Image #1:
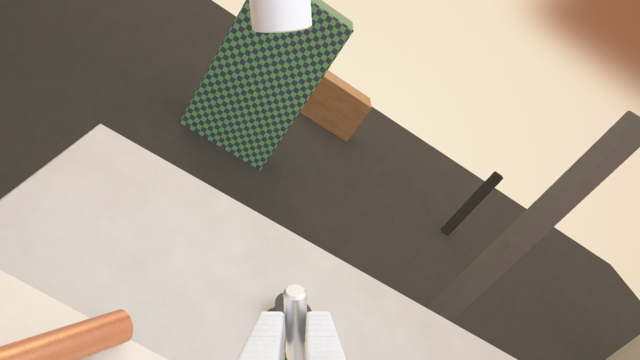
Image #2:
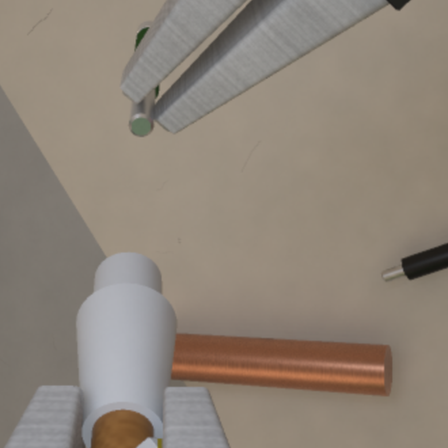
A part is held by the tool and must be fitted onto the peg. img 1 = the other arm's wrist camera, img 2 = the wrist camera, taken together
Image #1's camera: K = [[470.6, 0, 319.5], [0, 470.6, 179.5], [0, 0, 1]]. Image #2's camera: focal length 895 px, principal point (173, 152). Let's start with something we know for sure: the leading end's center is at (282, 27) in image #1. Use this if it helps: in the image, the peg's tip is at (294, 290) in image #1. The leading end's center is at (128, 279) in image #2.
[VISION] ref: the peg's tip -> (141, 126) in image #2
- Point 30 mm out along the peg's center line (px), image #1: (291, 196)
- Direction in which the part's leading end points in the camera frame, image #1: [0.05, 0.89, 0.45]
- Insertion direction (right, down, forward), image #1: [0.00, 0.89, 0.46]
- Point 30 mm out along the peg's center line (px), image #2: (136, 177)
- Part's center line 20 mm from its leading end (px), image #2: (125, 349)
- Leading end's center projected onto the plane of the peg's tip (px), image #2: (141, 131)
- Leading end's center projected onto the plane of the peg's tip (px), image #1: (291, 287)
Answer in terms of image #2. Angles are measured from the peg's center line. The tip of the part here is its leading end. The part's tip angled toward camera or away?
toward
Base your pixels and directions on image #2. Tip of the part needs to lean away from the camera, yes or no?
Yes
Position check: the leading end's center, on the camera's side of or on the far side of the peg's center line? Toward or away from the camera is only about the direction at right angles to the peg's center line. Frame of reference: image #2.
Far side
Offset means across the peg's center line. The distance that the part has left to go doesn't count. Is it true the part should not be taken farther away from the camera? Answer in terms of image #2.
Yes
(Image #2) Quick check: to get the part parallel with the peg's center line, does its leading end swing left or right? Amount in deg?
2° right
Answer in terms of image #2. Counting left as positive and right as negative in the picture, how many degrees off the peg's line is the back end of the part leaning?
-2°
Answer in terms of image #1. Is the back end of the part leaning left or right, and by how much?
Left, 3°
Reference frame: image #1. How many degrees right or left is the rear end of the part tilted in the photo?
3° left.
